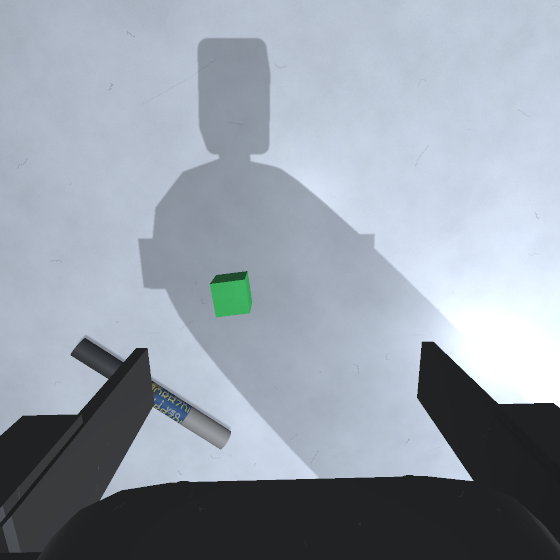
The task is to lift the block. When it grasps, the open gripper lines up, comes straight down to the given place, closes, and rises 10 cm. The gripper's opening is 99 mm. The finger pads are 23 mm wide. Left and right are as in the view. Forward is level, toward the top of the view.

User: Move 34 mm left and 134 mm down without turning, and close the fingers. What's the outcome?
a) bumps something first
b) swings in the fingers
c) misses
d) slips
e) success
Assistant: e

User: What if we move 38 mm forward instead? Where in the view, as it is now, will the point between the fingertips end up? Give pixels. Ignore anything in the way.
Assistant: (285, 271)

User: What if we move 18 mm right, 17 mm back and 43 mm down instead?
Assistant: (319, 359)

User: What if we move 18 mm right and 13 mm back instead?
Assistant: (331, 402)

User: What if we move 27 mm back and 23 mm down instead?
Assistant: (283, 399)

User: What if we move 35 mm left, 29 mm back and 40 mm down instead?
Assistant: (213, 384)

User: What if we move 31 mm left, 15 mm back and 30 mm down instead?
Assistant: (217, 368)

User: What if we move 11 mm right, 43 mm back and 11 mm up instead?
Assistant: (315, 490)

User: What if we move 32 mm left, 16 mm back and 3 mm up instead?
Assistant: (199, 416)
